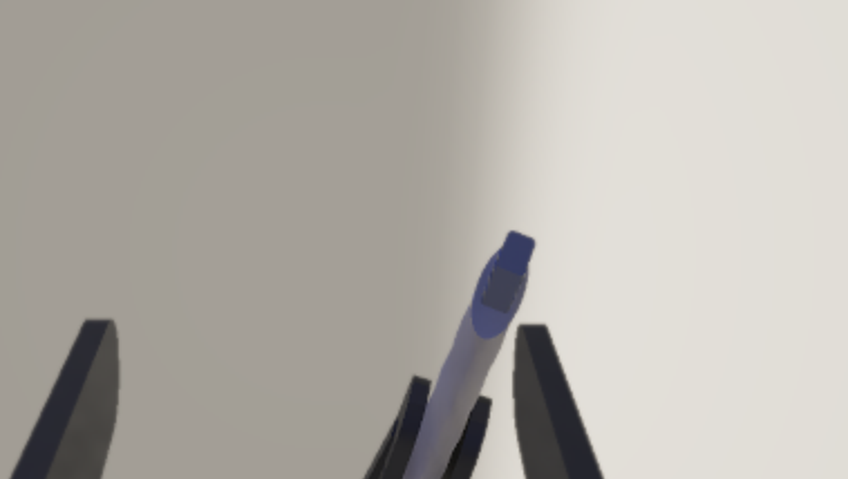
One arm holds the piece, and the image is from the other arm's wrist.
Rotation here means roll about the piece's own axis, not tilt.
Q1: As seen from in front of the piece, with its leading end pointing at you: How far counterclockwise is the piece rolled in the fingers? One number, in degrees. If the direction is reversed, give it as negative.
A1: -6.5
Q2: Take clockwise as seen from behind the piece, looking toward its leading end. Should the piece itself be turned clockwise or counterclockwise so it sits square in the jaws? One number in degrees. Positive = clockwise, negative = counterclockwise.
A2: +6.5
